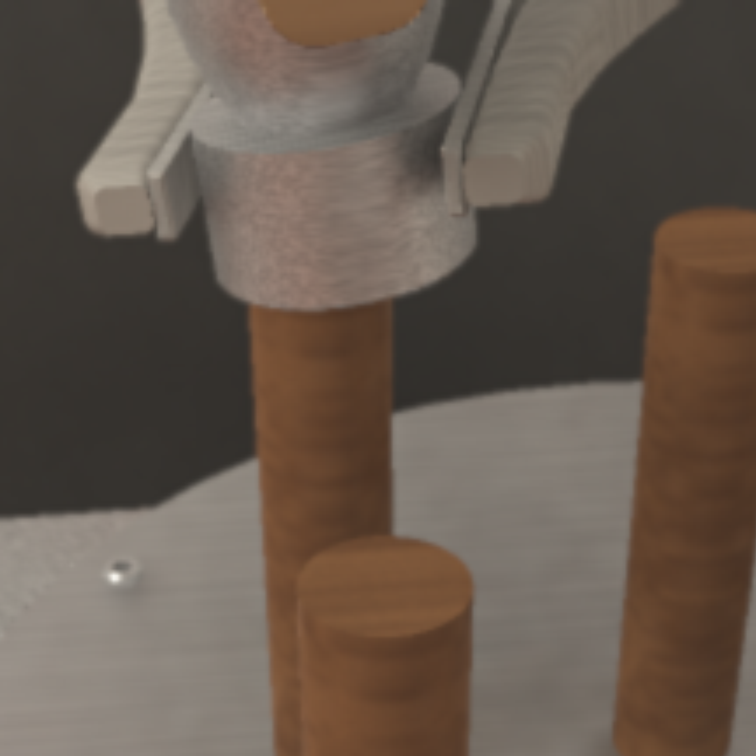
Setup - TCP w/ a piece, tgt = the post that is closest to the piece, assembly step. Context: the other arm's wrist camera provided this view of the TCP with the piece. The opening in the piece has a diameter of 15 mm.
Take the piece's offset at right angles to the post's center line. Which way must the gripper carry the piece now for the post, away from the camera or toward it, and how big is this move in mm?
Toward the camera, 8 mm.

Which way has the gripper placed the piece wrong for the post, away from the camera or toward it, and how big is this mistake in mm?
Away from the camera, 8 mm.

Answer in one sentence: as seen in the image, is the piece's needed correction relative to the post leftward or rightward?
Its needed correction is rightward.

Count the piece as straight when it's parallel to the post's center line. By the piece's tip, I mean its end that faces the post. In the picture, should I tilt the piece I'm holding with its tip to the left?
Yes

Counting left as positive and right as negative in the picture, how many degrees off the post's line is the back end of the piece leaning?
7.1°

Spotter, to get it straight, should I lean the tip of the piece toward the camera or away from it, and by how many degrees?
Away from the camera, 5.2°

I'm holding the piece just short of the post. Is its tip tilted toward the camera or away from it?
Toward the camera.

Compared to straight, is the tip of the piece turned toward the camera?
Yes
